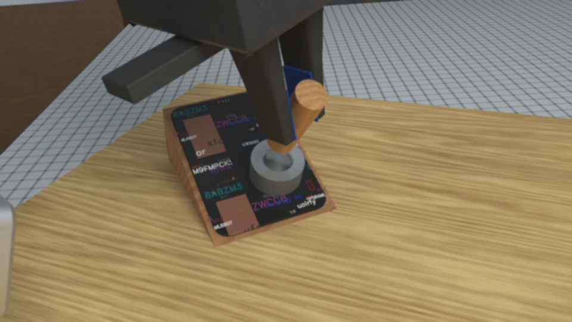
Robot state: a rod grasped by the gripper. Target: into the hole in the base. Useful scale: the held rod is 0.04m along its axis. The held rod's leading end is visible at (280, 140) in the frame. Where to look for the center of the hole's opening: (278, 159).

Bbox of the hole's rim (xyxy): [263, 147, 292, 170]
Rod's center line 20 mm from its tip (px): (295, 119)
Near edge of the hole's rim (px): (276, 170)
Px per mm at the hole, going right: 2.2
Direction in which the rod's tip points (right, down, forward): [-0.29, 0.38, 0.88]
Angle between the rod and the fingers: 38°
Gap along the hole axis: 13.2 mm
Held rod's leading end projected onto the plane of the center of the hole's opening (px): (277, 158)
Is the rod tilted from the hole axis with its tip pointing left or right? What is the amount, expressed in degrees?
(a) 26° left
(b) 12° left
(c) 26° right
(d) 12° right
b
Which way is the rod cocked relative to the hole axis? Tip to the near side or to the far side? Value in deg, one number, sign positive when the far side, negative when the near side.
12
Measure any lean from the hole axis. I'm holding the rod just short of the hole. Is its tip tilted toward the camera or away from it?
Away from the camera.
